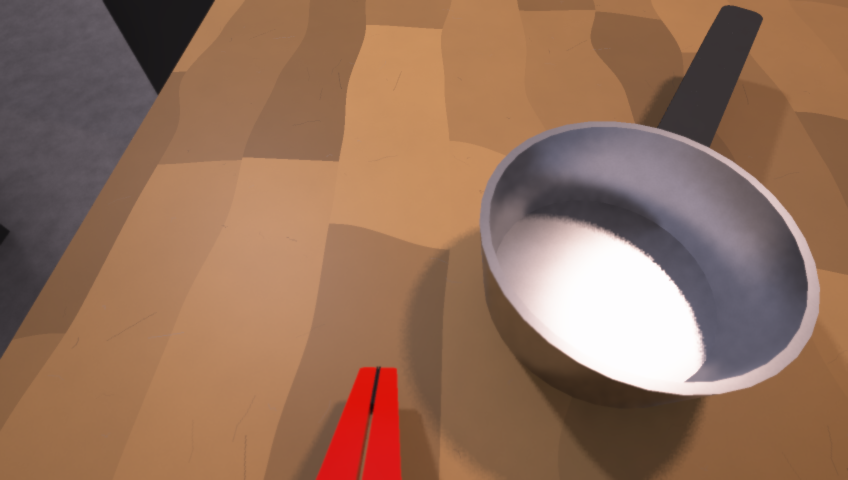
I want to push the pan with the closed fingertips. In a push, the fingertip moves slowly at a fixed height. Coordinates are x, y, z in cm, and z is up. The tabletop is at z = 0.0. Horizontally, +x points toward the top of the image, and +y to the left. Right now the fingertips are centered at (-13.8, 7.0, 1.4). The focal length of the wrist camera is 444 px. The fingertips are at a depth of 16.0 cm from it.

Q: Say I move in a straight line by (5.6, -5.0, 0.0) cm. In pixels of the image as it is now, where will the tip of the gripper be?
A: (501, 243)

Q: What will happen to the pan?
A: It slides, and turns clockwise by about 10° (seen from above).
